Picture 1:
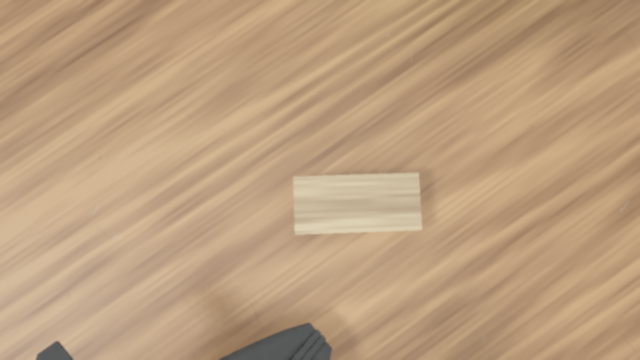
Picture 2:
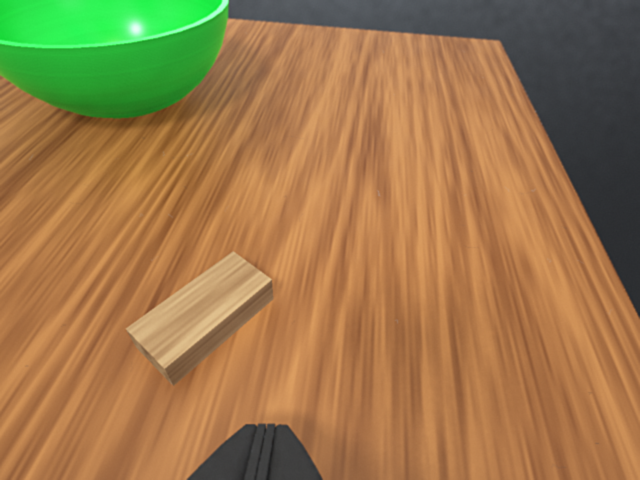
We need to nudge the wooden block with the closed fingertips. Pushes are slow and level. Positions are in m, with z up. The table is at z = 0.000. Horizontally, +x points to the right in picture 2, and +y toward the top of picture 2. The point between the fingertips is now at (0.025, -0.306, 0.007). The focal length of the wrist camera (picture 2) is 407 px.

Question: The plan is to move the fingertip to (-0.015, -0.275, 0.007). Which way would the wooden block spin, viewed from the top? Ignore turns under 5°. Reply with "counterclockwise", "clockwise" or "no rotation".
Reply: clockwise

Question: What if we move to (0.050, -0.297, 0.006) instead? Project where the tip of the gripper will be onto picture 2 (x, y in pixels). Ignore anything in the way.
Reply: (358, 415)

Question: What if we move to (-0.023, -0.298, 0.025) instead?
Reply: (70, 386)

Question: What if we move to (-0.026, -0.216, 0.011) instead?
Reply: (159, 207)

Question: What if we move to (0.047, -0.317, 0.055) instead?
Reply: (378, 424)
